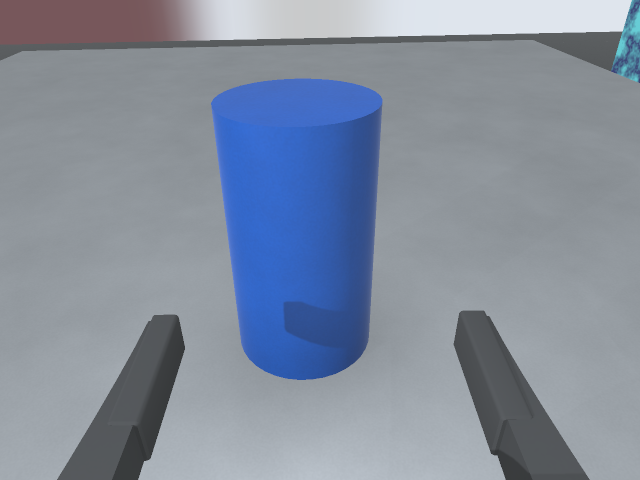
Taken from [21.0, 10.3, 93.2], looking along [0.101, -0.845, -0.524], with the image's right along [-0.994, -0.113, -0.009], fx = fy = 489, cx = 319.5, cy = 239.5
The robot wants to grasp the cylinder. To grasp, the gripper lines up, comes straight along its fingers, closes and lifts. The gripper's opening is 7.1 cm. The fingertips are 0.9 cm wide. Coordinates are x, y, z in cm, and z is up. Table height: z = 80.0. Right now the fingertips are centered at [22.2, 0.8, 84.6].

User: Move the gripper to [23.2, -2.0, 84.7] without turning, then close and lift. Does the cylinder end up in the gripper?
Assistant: No

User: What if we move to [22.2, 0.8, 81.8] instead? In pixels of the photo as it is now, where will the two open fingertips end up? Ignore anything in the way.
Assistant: [197, 403] and [442, 399]
